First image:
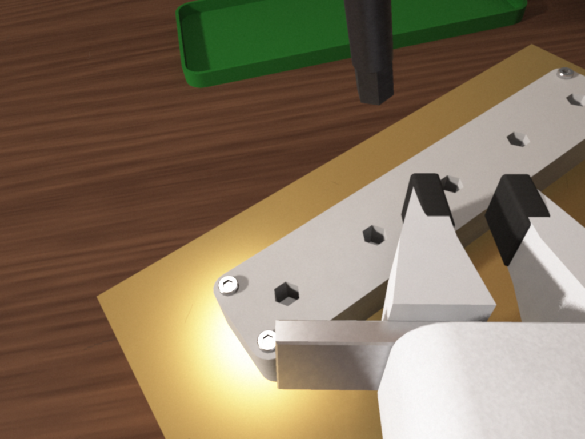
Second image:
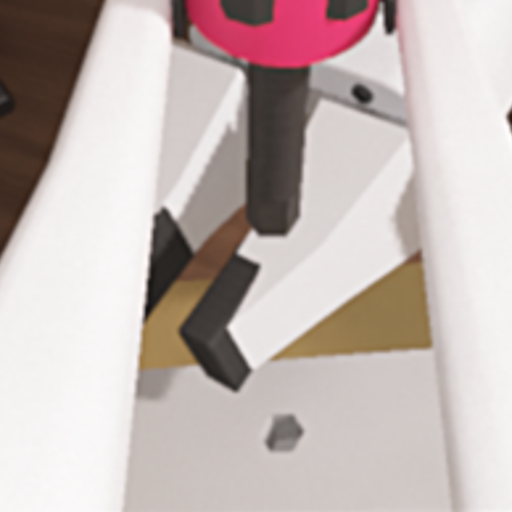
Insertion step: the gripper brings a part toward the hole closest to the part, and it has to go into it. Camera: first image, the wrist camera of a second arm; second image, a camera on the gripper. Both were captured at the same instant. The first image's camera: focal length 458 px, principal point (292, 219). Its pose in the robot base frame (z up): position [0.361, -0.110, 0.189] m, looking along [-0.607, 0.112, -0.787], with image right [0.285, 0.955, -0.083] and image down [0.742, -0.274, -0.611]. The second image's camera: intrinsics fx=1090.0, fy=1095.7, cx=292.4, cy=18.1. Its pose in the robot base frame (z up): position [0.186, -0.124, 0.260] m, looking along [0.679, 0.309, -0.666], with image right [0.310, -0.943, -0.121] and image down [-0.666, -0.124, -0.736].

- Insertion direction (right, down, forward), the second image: [0.12, 0.74, 0.67]
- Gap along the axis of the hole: 64 mm
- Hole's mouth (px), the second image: (281, 432)
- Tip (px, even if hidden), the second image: (272, 220)
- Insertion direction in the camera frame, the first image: [0.08, 0.61, 0.79]
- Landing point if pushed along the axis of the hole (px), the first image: (364, 249)

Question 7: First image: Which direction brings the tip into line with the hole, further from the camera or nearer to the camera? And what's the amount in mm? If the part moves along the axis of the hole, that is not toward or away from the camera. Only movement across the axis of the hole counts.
Further, 6 mm
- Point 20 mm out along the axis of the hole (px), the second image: (268, 380)
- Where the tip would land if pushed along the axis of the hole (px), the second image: (315, 419)

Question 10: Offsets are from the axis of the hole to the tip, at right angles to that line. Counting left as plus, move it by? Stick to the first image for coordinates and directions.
-3 mm

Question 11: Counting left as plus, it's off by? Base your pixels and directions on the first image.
3 mm
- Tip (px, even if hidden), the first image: (375, 94)
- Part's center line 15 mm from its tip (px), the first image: (370, 38)

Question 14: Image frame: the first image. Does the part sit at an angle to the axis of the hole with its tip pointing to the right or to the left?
Right

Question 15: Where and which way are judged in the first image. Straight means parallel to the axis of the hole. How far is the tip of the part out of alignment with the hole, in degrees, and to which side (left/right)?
7 degrees, right

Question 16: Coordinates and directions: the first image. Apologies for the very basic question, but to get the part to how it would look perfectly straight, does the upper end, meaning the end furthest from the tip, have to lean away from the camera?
Yes

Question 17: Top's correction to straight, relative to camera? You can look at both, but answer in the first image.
7° away from the camera.
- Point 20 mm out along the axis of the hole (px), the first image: (378, 197)
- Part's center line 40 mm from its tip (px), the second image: (281, 34)
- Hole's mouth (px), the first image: (374, 234)
